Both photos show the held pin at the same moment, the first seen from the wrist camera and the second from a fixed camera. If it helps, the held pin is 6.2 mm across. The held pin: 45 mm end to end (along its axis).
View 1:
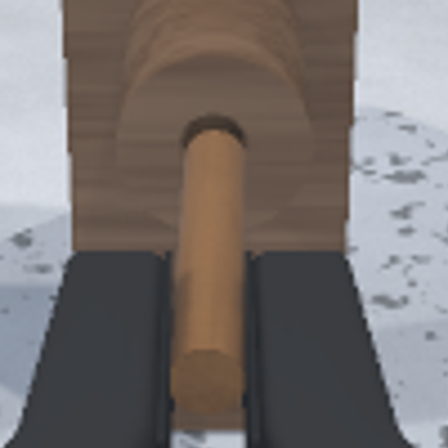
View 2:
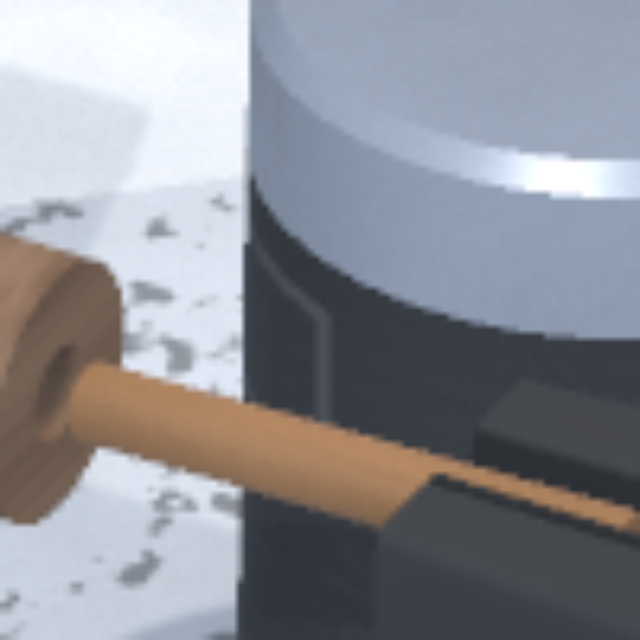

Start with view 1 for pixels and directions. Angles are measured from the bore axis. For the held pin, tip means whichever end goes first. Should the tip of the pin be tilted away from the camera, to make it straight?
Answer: No
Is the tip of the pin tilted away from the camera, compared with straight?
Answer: Yes
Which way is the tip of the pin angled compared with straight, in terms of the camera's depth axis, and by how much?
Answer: Away from the camera, 2°
